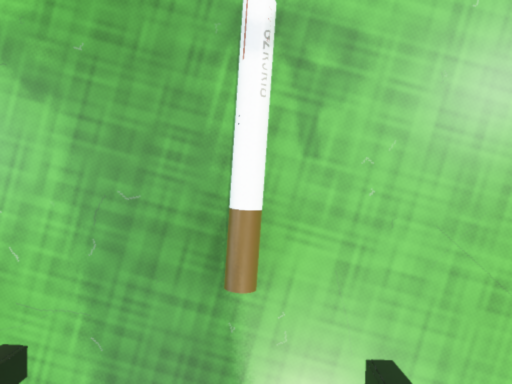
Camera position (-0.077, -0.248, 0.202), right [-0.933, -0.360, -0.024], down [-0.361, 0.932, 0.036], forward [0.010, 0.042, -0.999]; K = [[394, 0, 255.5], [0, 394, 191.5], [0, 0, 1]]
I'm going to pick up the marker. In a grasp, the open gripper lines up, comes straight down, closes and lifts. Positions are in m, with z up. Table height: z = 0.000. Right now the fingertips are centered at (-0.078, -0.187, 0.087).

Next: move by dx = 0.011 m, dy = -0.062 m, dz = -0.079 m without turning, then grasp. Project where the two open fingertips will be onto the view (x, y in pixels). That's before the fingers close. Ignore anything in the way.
(144, 164) and (349, 170)

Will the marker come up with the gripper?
Yes.

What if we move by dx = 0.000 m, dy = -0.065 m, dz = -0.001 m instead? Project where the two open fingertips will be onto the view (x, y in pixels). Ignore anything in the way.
(103, 160) and (445, 171)

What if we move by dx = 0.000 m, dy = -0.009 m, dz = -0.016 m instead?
(65, 314) and (363, 326)

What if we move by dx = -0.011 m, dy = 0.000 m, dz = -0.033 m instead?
(106, 332) and (370, 342)
